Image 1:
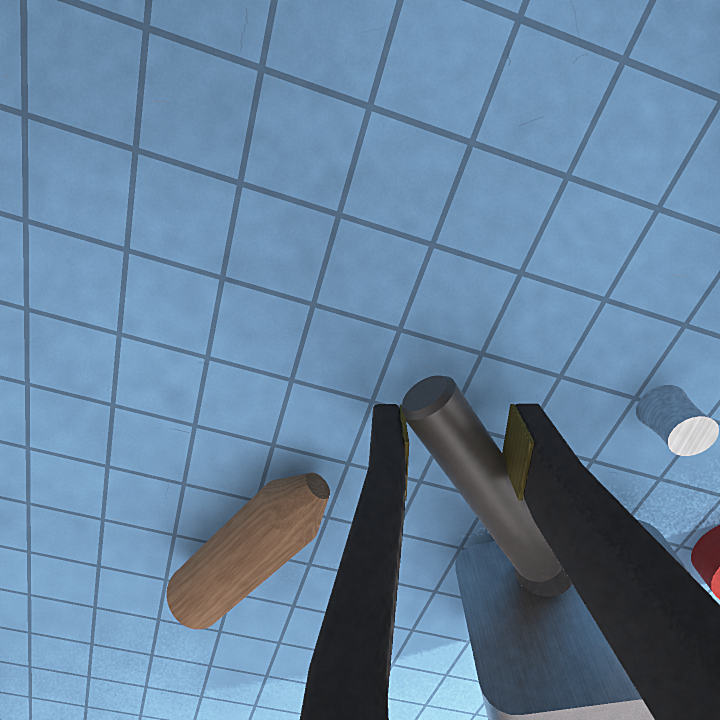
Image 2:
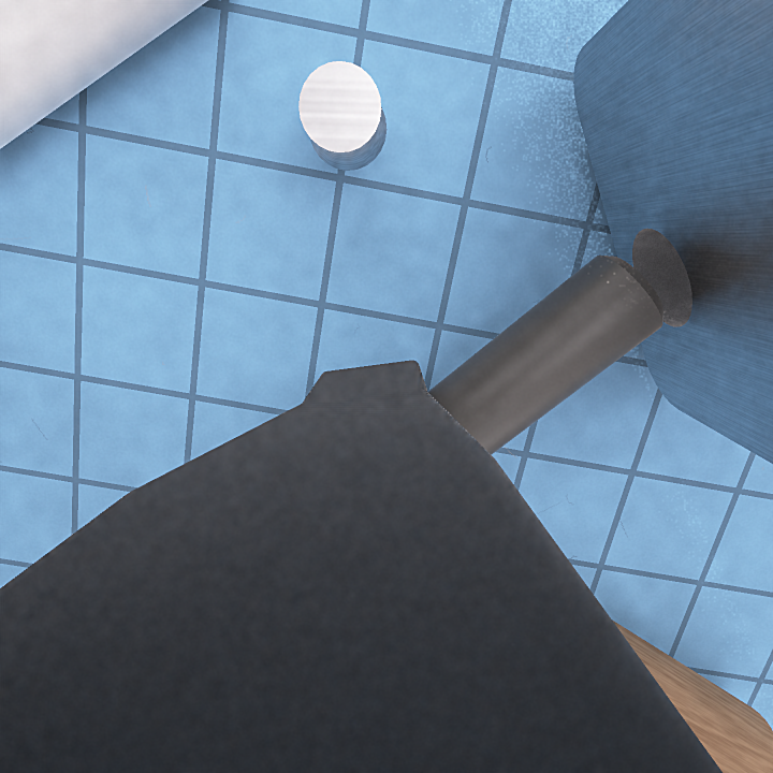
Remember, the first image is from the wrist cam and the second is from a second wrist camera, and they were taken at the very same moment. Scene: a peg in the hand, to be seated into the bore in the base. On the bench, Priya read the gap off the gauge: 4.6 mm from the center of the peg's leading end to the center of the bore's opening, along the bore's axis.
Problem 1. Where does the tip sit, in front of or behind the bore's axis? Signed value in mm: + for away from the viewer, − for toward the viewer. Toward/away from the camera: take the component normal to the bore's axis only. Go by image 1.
1.4

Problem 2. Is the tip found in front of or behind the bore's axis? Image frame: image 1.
behind

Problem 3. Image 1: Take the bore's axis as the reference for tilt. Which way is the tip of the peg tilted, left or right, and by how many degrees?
Right, 19 degrees

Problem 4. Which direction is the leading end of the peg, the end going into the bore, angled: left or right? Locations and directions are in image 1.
right

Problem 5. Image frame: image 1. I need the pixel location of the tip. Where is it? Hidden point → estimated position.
[541, 560]

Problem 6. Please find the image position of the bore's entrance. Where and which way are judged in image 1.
[543, 571]

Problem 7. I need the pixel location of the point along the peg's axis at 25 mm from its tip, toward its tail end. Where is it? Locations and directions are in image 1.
[514, 520]

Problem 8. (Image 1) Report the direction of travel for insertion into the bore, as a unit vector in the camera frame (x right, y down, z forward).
[0.26, 0.86, 0.43]

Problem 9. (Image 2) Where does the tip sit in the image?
[635, 285]

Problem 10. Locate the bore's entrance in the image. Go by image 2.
[659, 278]

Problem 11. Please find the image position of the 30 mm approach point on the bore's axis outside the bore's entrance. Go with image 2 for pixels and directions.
[523, 331]

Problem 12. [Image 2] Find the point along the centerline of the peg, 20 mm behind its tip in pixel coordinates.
[558, 345]

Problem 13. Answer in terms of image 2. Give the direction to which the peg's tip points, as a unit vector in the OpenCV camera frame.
[0.76, -0.63, -0.19]

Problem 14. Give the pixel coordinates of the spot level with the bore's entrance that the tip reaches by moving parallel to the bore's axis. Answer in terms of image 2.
[656, 277]

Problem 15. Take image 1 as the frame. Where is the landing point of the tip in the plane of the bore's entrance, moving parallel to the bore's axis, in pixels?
[542, 567]

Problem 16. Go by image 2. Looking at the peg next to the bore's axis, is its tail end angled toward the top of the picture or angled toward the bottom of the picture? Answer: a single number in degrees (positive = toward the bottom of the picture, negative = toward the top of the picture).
18

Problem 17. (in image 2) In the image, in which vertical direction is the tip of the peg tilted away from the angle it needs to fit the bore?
Up
